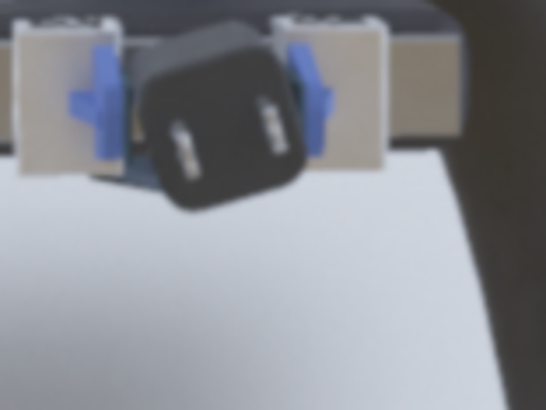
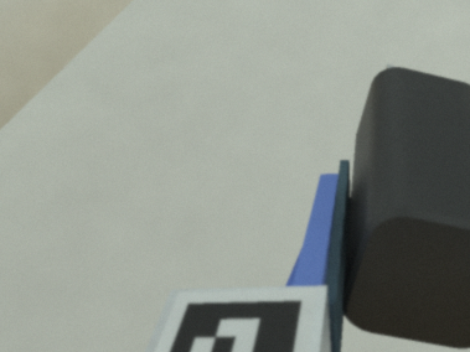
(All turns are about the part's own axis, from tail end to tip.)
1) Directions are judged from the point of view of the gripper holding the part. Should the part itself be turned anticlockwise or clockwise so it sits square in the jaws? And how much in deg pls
16° anticlockwise
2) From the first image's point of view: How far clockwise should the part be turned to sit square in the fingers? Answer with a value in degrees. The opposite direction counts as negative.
+16
